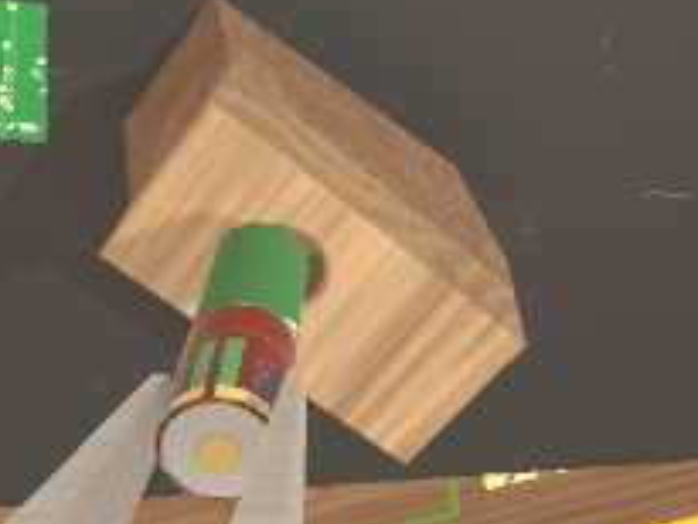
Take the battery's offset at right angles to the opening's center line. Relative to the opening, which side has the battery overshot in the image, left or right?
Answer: Left
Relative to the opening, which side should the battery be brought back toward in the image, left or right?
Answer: Right
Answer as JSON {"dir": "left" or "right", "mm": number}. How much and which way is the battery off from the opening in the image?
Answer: {"dir": "left", "mm": 4.4}
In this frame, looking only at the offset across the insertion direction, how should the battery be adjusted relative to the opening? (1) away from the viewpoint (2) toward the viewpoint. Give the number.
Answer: 1
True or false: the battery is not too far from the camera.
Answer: True
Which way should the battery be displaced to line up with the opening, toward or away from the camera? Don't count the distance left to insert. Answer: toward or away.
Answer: away
